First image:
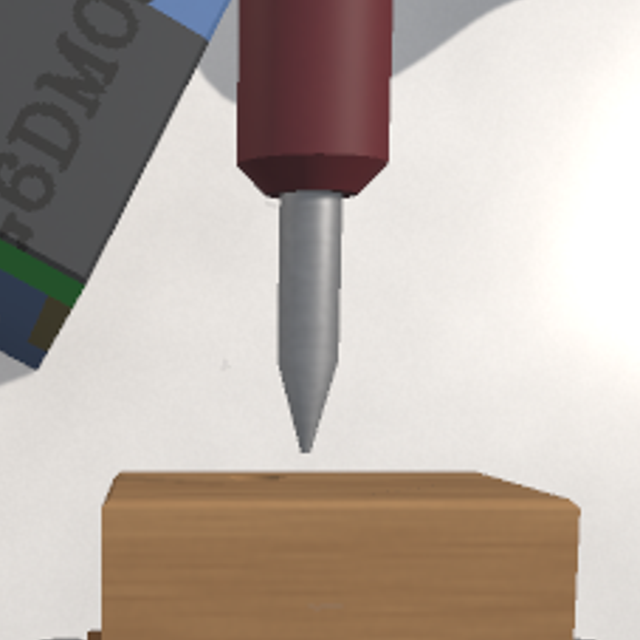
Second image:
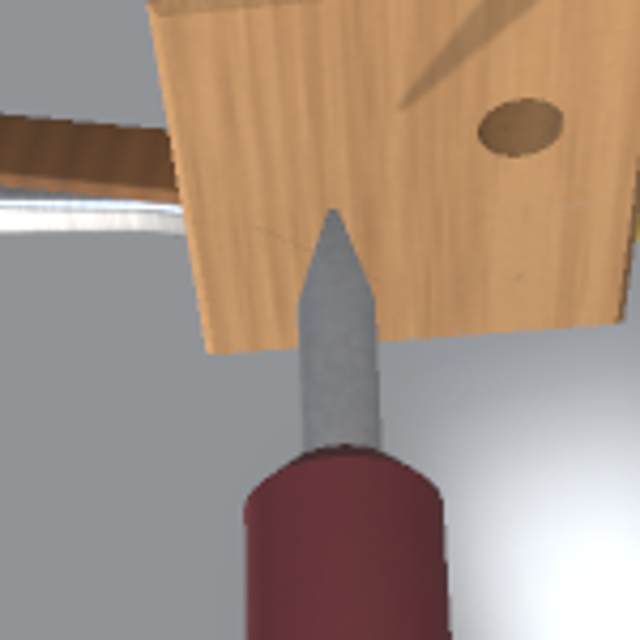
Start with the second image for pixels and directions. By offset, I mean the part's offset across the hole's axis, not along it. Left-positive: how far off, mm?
10.8 mm

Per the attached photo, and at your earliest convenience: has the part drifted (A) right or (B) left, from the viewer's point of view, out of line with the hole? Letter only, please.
B

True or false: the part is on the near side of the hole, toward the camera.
False
